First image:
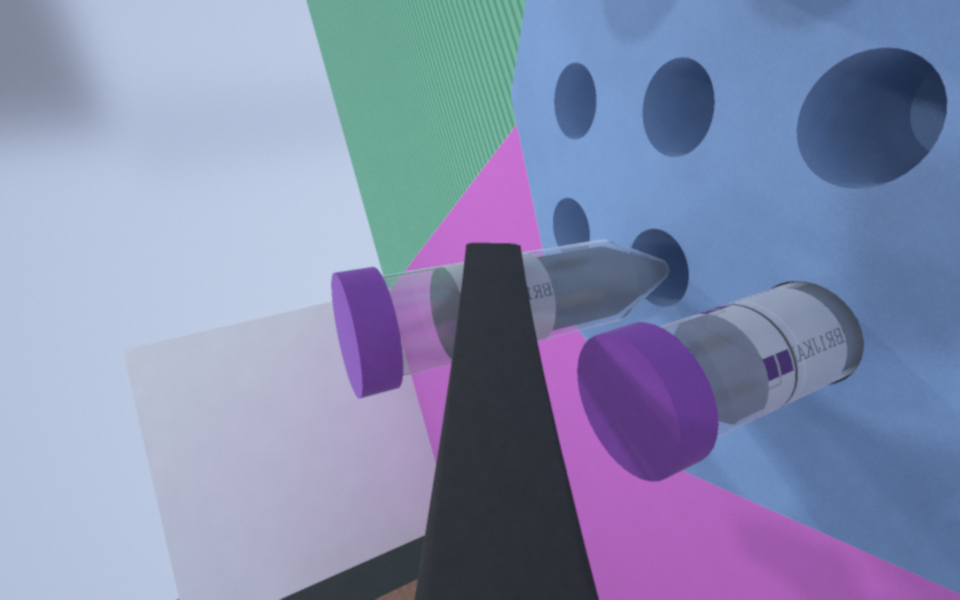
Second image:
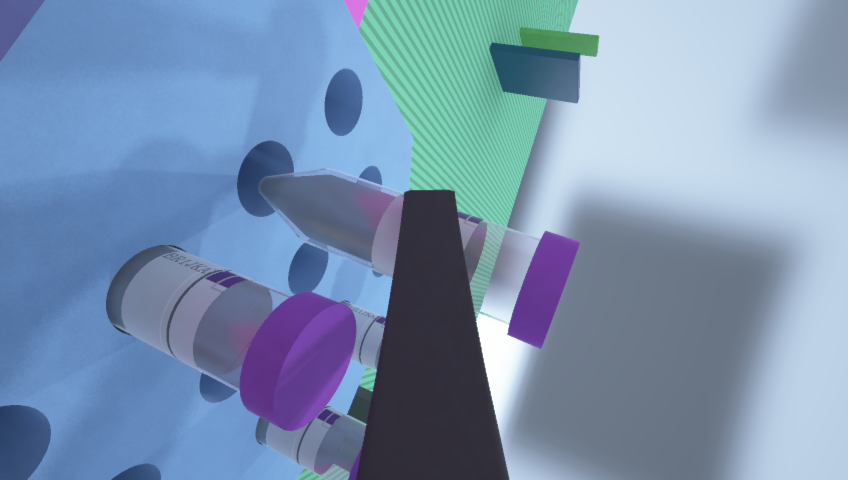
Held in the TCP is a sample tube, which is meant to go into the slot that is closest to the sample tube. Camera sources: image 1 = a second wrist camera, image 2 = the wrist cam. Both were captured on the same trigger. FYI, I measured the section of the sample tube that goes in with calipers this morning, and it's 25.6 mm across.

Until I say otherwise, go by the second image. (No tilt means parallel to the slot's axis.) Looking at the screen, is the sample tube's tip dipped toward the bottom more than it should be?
No

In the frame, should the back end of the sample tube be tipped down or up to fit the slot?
up

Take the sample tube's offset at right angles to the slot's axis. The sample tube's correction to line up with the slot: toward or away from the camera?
Away

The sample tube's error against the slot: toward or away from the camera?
Toward

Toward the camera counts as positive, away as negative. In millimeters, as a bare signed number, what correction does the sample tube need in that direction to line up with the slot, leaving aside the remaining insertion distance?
-1.0

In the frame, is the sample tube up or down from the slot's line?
It's down from the line in the frame.

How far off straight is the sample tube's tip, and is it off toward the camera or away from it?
2.4°, toward the camera

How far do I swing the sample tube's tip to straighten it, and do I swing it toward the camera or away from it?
2.4°, away from the camera
